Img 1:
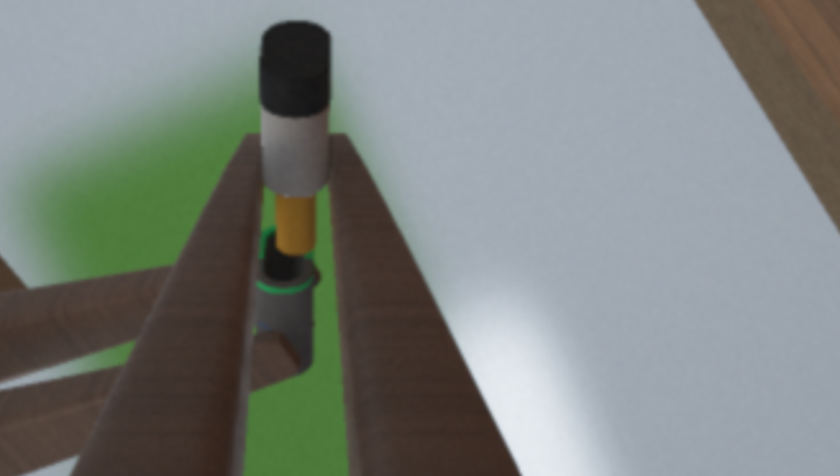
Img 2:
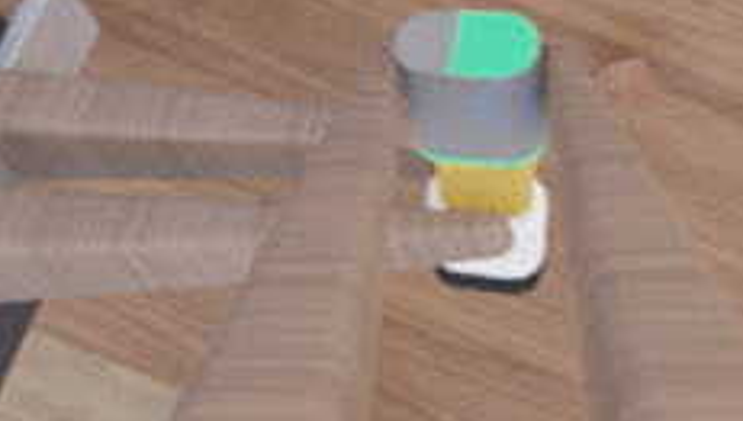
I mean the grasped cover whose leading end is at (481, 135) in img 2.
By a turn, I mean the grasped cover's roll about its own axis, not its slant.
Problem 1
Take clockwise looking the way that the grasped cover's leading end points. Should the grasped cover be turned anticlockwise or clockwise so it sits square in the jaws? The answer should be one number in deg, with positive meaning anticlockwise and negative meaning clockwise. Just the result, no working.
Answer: 10

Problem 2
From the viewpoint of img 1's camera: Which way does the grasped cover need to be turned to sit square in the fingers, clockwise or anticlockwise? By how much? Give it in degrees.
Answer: 10 degrees clockwise

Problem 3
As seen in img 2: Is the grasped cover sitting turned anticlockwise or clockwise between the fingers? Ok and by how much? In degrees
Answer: 10 degrees clockwise

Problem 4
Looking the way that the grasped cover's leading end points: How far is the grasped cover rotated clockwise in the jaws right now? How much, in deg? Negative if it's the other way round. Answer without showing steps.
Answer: 10
